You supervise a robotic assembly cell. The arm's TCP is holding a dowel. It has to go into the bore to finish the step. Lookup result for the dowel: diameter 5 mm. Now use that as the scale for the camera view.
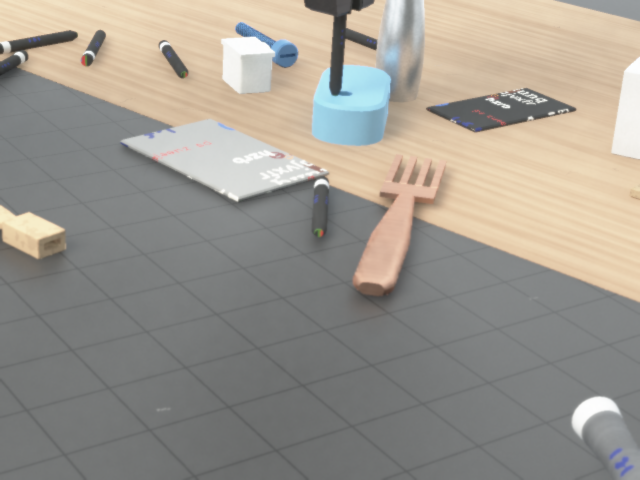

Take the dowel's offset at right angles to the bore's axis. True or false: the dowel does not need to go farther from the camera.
False
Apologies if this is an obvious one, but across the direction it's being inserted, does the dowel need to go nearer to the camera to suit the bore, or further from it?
further
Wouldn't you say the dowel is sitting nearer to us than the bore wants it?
Yes
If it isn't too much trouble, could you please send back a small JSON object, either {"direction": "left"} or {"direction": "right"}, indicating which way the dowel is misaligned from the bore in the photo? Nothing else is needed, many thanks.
{"direction": "left"}
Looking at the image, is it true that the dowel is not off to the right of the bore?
Yes
